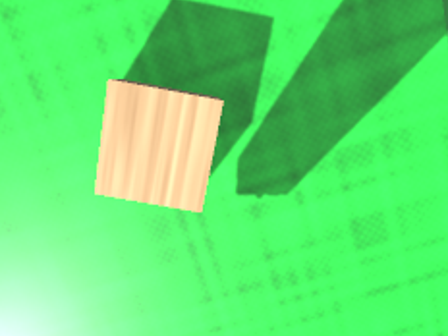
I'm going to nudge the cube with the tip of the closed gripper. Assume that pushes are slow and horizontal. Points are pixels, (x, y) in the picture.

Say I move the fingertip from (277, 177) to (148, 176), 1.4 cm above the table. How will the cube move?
It slides, and turns clockwise by about 40° (seen from above).
